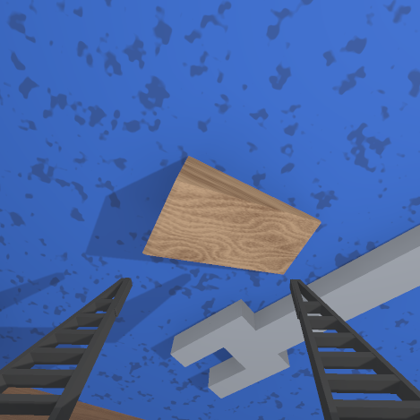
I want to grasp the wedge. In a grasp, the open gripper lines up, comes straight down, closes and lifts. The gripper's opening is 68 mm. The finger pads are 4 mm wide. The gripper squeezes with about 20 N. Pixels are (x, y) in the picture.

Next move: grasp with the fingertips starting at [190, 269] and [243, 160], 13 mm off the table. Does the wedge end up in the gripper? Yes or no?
Yes
